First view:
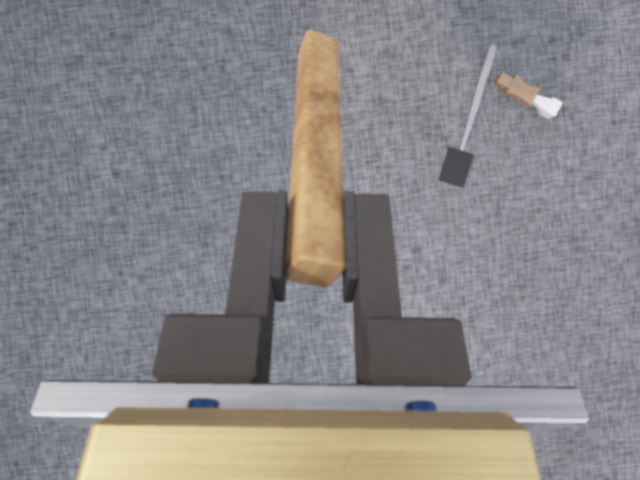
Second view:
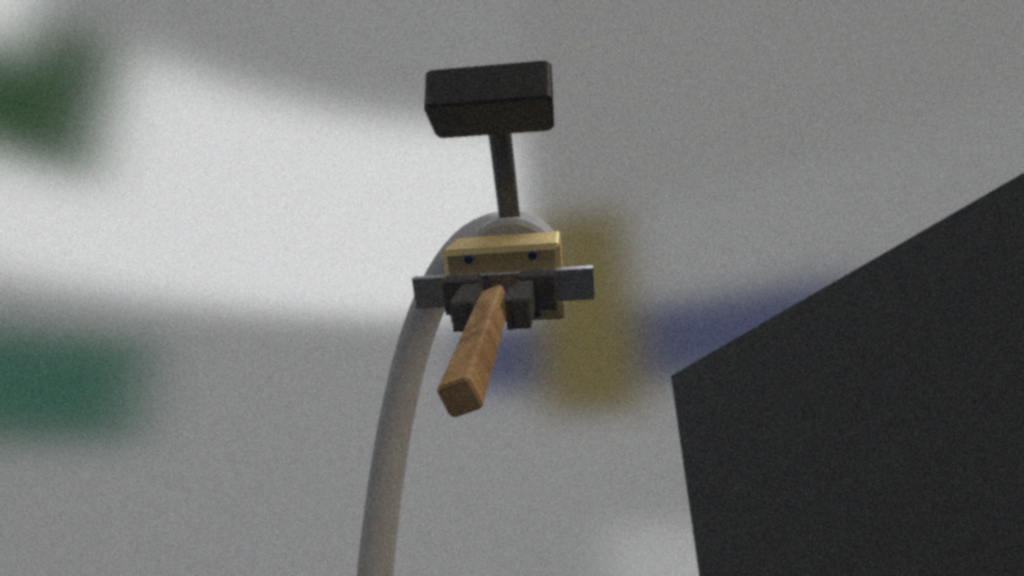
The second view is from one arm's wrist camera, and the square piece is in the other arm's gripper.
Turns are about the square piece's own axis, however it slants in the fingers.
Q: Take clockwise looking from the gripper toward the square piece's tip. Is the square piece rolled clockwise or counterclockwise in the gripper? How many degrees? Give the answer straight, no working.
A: 19 deg clockwise
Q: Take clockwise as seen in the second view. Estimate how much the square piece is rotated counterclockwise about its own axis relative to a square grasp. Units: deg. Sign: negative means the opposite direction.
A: 19
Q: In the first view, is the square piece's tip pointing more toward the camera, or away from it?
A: Away
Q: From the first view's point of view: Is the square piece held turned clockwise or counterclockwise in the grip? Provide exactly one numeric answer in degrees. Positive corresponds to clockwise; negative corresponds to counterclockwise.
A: 19
